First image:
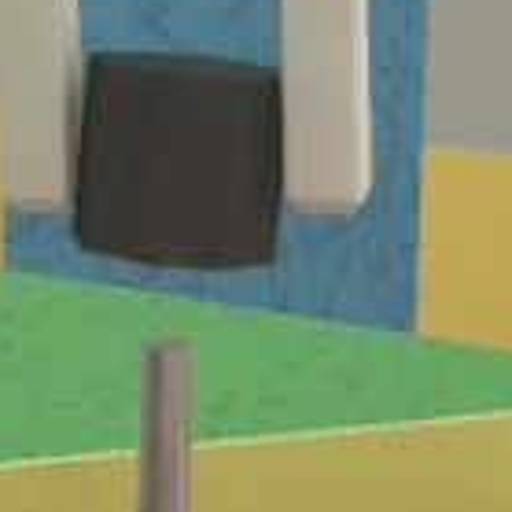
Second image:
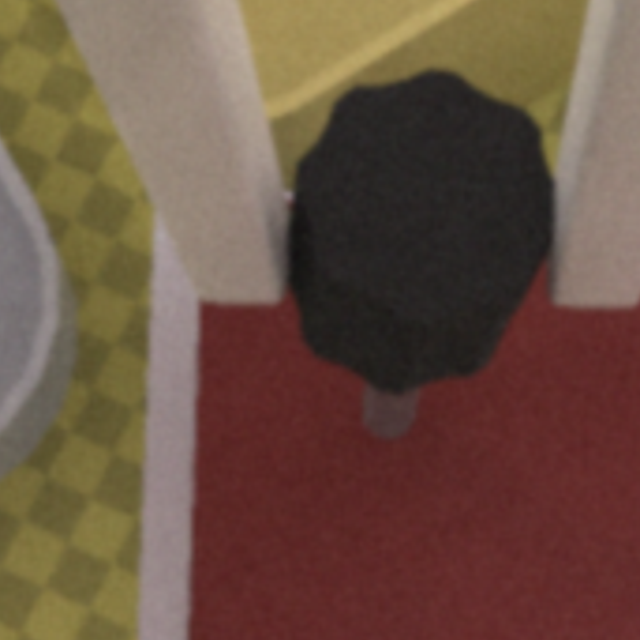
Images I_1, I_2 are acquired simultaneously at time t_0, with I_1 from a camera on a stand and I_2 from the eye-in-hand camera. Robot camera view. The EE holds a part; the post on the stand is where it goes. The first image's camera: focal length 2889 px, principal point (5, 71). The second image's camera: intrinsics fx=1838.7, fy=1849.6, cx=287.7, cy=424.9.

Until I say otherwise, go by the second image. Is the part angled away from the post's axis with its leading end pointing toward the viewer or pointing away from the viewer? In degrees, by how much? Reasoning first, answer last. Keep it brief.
Leading end at (402, 280)
20 mm back along its center line: (428, 197)
If it were straight, that would be at (411, 208)
The difference has a component of 13.2 px away from the viewer
At about 11.03 px/mm, that's 13.2 / 11.03 = 1.2 mm
Its top leans asin(1.2 / 20) = 3° that way, so its leading end points toward the viewer
Answer: 3 degrees toward
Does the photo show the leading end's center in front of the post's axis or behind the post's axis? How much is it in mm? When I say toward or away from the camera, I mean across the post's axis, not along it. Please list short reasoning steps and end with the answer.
The second image: leading end at (402, 280), post at (398, 335)
The first image: leading end at (171, 250), post at (166, 343)
Let g be the gap along the axis, d the offset away from the second image's camera, and s the offset to the right in the second image
s ≈ -0.3 mm
In the second image it looks 5.3 mm out along the axis: 0.28 g + 0.96 d = 5.3
In the first image it looks 10.5 mm out along the axis: 0.97 g + 0.23 d - 0.06 s = 10.5
Solving: g = 10.2 mm, d = 2.5 mm
Answer: 2.5 mm behind
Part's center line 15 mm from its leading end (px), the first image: (185, 119)
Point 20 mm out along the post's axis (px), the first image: (169, 168)
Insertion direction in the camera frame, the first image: [-0.01, 0.99, 0.15]
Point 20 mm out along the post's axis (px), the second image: (406, 274)
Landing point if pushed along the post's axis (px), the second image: (398, 310)
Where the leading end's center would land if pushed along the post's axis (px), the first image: (169, 338)
